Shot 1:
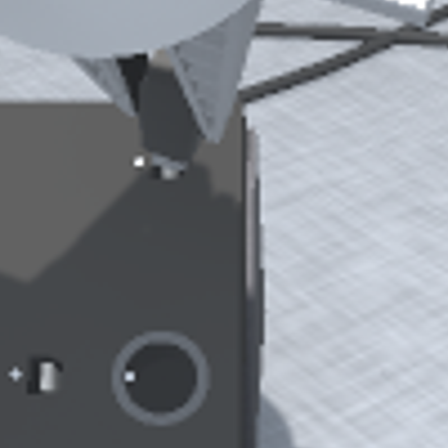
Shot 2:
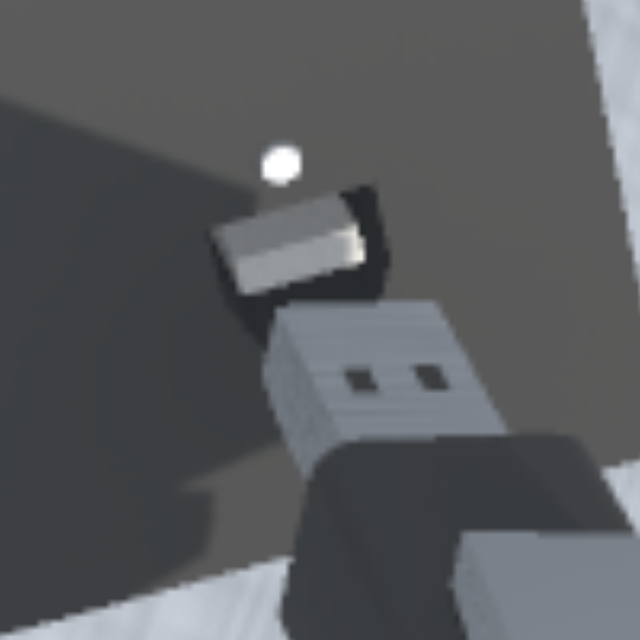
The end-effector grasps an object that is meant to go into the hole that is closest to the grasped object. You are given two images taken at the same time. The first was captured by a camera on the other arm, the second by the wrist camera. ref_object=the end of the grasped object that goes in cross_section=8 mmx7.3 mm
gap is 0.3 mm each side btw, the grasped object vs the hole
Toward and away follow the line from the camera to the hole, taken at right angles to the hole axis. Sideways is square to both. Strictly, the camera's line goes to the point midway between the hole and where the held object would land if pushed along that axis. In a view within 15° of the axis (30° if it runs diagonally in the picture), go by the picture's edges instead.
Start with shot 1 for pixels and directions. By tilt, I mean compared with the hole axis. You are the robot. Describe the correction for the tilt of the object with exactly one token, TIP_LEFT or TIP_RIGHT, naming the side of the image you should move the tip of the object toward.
TIP_RIGHT

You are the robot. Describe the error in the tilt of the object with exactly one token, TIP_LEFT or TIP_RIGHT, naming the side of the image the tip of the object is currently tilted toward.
TIP_LEFT

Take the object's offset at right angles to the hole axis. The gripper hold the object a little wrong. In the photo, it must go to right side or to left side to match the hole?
Left side

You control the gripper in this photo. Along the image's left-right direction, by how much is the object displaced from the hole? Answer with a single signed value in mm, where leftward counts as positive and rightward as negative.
-2 mm

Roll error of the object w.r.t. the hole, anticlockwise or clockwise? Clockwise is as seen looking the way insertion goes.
Clockwise

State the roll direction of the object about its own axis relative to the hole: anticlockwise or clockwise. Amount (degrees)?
Clockwise, 19°
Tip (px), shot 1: (173, 154)
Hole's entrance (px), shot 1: (168, 163)
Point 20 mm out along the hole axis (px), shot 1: (157, 126)
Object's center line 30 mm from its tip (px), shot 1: (175, 96)
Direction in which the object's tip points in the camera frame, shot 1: [-0.19, 0.53, 0.83]
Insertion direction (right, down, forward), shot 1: [-0.06, 0.53, 0.85]
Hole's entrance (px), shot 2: (304, 269)
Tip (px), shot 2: (341, 356)
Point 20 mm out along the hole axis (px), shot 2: (438, 513)
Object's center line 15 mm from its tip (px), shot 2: (452, 575)
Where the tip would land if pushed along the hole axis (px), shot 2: (310, 300)
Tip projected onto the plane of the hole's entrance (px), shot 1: (176, 163)
